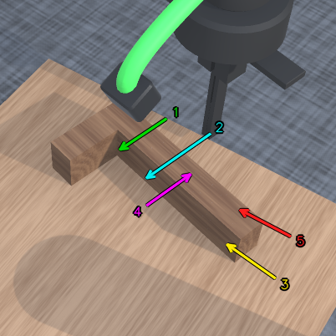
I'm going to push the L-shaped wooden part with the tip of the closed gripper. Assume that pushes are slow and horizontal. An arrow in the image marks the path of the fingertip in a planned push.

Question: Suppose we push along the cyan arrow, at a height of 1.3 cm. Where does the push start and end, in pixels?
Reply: From [210, 134] to [147, 177]

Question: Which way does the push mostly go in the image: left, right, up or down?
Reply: left

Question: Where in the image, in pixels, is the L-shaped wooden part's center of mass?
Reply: [153, 170]

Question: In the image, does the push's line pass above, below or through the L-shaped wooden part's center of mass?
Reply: Through it

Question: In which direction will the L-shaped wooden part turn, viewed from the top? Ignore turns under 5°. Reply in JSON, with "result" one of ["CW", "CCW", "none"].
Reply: {"result": "none"}
